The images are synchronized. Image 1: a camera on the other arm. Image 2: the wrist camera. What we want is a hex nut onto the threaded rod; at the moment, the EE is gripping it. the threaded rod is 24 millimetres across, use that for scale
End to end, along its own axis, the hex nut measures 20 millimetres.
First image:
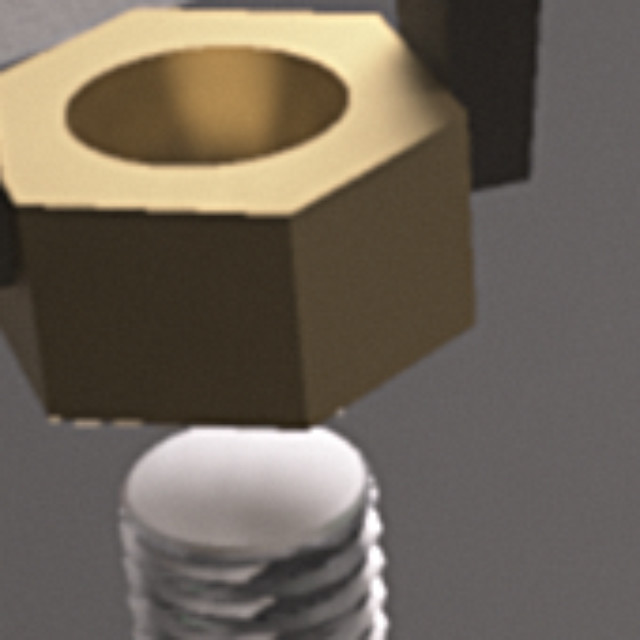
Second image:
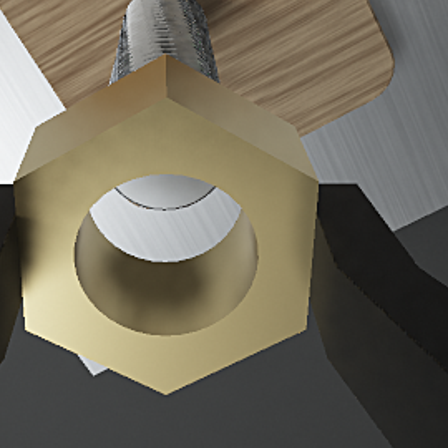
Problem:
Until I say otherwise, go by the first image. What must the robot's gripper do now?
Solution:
It's lined up and straight, so guide it straight on.
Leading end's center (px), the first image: (229, 317)
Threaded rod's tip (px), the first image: (245, 480)
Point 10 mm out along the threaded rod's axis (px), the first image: (236, 386)
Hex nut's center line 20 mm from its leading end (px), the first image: (207, 108)
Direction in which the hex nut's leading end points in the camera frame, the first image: [0.03, 0.81, 0.58]
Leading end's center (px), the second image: (165, 193)
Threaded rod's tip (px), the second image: (164, 152)
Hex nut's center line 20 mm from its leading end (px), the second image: (166, 257)
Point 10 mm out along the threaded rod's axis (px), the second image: (164, 175)
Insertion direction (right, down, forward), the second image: [0.00, -0.41, 0.91]
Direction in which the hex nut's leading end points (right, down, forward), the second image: [-0.01, -0.41, 0.91]
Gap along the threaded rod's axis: 17 mm
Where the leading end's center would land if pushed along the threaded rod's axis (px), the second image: (165, 152)
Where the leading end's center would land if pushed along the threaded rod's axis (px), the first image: (245, 481)
